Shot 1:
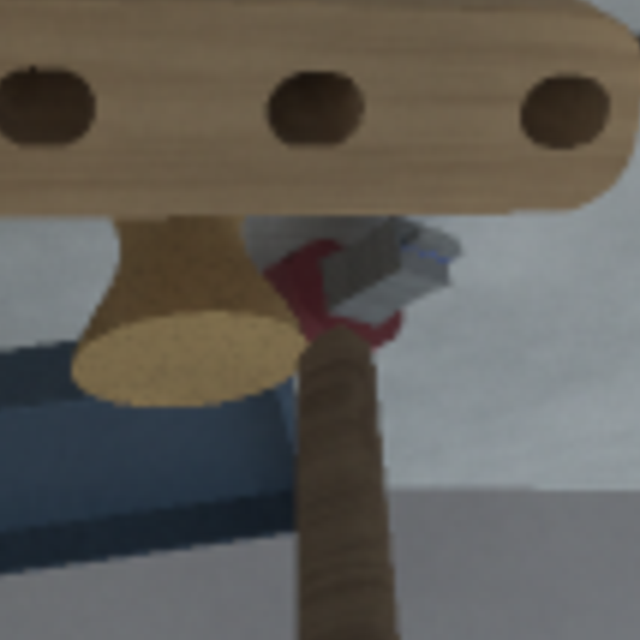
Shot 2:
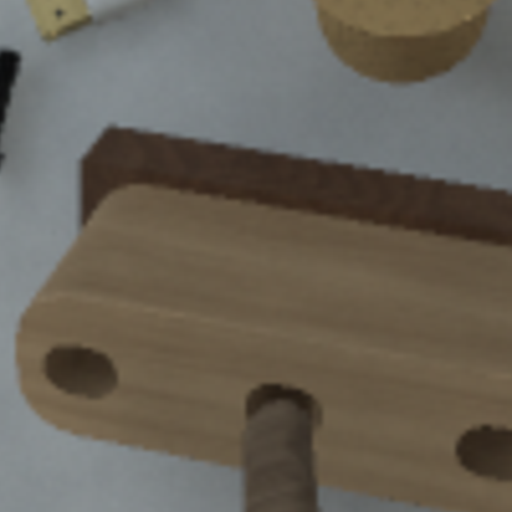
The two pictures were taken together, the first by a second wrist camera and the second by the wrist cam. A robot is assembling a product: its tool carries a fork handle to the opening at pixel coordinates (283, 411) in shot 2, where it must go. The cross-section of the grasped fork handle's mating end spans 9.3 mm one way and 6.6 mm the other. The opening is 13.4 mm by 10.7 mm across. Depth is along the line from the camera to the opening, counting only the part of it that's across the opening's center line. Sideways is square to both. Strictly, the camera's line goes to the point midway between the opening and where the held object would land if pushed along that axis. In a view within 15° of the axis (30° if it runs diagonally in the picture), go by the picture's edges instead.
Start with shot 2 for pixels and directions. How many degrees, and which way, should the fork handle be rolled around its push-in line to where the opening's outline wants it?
30° clockwise.
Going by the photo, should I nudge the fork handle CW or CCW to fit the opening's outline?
Nudge it 30° CW.
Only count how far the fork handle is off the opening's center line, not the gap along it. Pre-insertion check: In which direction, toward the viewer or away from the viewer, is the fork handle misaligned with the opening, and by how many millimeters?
Toward the viewer, 20.5 mm
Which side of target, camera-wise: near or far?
Near.
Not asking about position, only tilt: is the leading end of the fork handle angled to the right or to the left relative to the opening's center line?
Left
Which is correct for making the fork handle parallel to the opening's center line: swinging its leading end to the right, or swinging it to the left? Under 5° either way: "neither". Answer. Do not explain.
Right
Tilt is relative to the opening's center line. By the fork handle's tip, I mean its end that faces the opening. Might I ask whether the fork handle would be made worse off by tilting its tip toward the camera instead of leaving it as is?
No
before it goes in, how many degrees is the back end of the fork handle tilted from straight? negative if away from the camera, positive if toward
+7°
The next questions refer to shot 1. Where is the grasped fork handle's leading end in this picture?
(334, 343)
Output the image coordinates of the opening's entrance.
(315, 110)
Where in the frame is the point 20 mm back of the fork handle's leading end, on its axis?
(339, 447)
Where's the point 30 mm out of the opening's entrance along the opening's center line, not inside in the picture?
(374, 194)
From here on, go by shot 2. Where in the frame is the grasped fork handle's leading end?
(276, 413)
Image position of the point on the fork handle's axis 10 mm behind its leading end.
(278, 454)
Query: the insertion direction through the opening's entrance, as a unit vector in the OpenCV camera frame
[0.21, -0.48, 0.85]
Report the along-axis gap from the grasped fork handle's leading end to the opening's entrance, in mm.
26.8
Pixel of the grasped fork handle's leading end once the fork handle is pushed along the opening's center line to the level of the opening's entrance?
(308, 312)
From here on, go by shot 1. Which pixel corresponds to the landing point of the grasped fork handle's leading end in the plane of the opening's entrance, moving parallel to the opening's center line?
(288, 250)
